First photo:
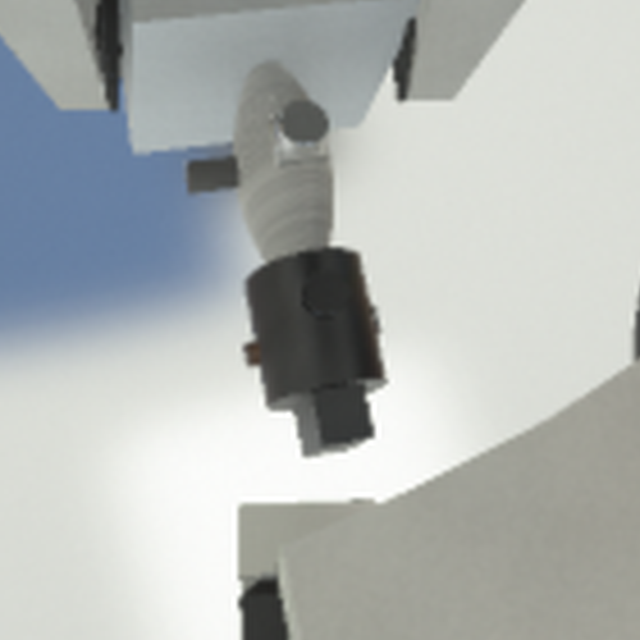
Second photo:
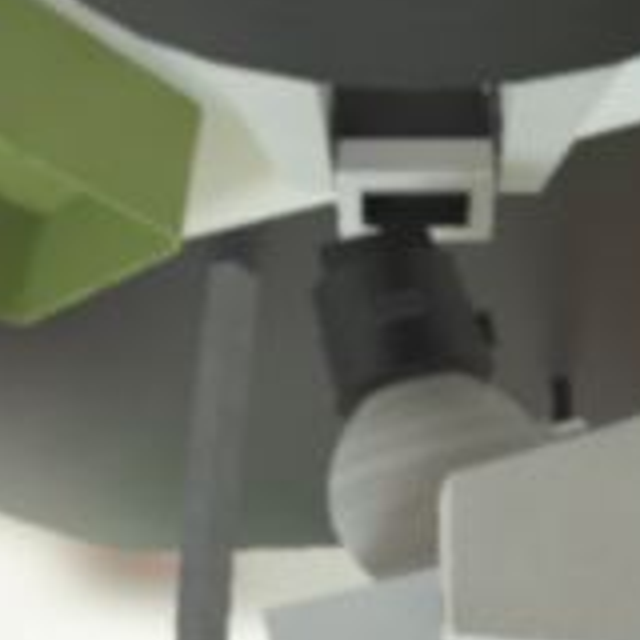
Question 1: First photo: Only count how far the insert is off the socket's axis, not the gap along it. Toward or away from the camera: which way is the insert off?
Away from the camera
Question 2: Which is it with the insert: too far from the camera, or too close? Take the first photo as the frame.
Too far from the camera, 5.1 mm.
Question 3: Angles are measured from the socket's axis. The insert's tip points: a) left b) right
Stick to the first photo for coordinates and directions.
b
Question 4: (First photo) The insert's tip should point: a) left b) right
a
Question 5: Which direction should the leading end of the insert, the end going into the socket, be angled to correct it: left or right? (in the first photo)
left
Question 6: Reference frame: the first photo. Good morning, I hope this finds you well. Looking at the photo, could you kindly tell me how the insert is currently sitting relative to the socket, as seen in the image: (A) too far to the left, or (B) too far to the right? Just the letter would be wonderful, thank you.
B
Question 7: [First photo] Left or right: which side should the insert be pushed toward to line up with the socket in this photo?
left
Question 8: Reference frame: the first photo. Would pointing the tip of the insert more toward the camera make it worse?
No
